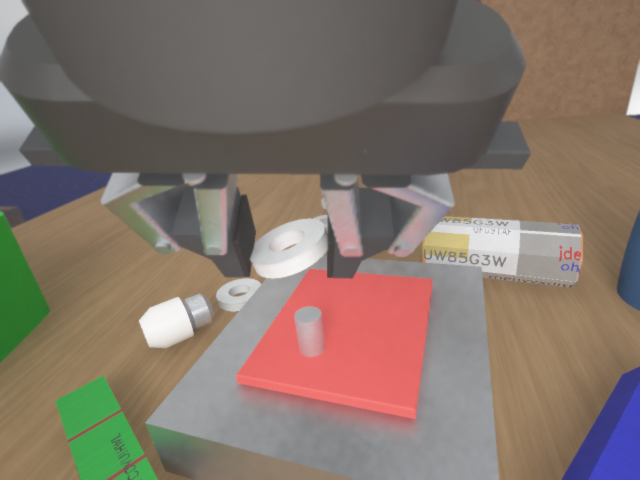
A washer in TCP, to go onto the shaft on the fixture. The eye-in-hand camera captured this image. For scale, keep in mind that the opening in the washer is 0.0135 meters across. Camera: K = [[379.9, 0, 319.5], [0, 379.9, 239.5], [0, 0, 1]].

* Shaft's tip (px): (307, 314)
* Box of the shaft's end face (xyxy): [294, 306, 321, 323]
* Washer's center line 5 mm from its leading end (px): (287, 242)
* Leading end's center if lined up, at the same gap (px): (300, 259)
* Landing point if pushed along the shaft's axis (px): (300, 307)

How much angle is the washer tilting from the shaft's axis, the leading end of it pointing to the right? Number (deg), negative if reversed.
+15

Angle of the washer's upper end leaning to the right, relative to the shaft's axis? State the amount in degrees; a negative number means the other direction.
-15

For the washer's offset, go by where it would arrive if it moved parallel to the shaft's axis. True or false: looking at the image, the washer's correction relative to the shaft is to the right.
True

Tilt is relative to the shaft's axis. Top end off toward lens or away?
toward

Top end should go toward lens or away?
away

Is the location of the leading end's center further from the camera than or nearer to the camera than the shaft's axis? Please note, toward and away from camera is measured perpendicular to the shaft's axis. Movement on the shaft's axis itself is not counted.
Further

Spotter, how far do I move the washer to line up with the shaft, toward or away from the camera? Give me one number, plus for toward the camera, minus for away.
+5 mm
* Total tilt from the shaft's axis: 15°
